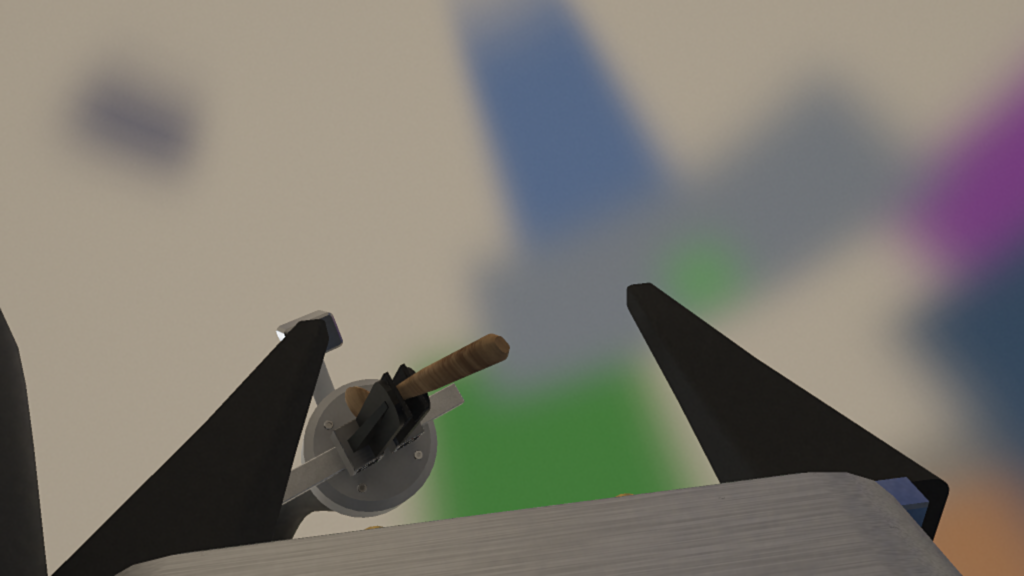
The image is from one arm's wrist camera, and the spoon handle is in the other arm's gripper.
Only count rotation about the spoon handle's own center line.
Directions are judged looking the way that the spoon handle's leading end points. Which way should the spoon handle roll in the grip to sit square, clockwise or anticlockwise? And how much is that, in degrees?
16.5° anticlockwise
